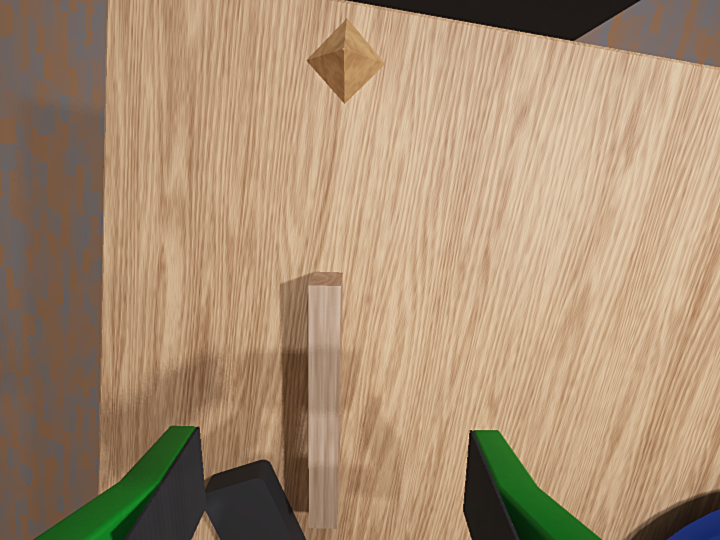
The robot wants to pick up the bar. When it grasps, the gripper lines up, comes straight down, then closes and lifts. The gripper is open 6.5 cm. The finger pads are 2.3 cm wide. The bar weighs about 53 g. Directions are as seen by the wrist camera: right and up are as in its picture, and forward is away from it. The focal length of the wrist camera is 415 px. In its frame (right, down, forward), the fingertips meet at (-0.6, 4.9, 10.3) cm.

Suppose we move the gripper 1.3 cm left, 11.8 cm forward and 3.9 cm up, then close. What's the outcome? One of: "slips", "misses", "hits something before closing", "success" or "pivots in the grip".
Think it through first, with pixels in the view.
Open fingertips: (263, 288) and (385, 289)
Their height above the table: 3.6 cm
Way in: clear.
Between the pads: nothing. They close 0.5 cm short of it.
Answer: misses

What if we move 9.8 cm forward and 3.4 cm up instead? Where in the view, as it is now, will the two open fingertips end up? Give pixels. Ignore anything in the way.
(279, 300) and (414, 302)

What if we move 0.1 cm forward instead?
(205, 464) and (464, 468)
